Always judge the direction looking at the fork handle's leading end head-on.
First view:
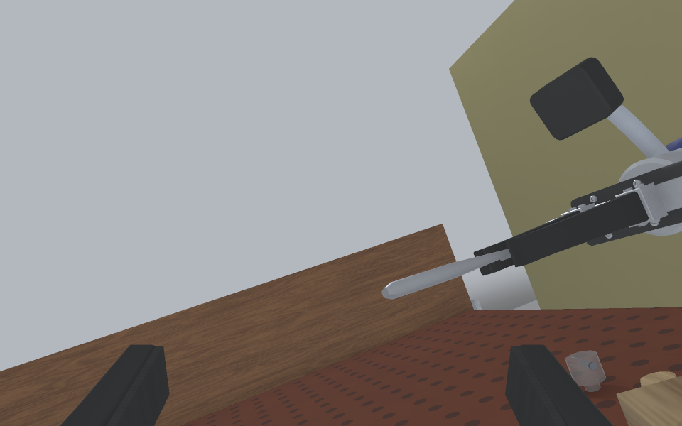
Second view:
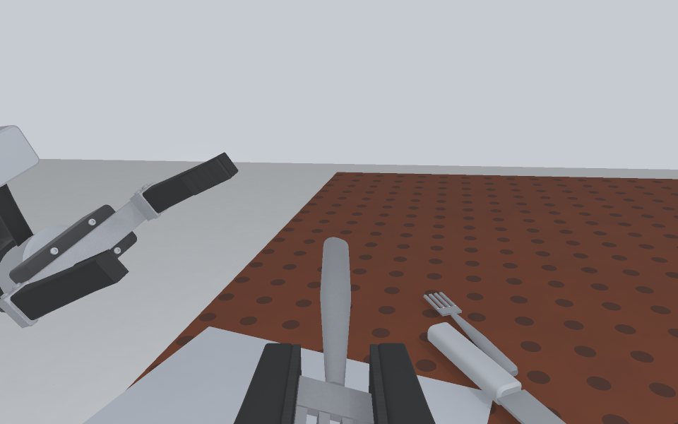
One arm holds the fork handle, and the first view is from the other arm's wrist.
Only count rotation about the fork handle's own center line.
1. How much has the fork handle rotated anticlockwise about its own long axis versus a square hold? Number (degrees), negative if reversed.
17
